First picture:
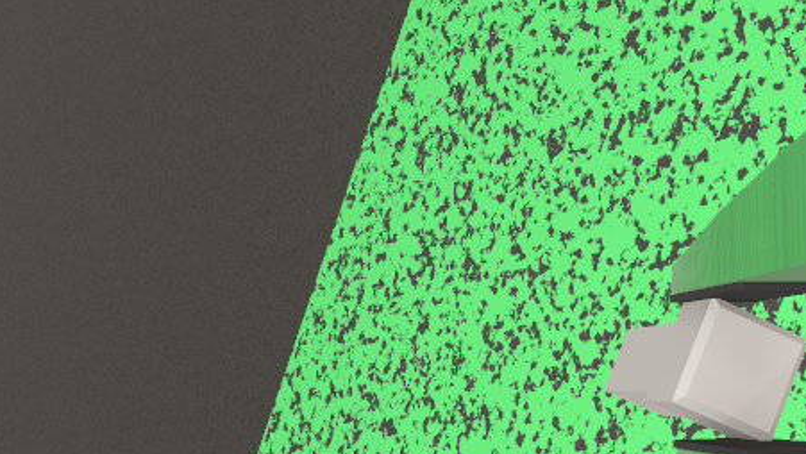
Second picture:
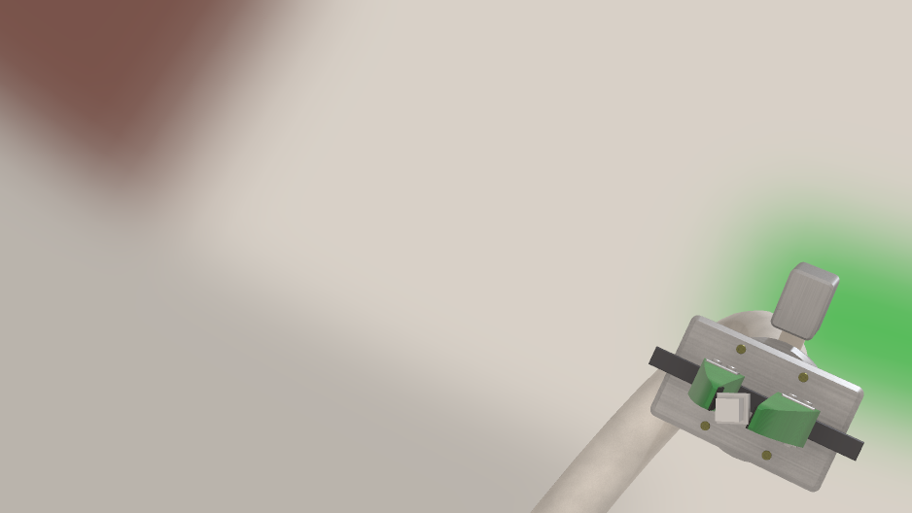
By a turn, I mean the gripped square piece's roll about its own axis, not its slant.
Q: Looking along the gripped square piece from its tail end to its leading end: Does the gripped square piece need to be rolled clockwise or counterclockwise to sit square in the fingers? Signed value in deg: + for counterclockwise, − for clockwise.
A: +24
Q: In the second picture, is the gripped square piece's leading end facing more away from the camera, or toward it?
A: toward
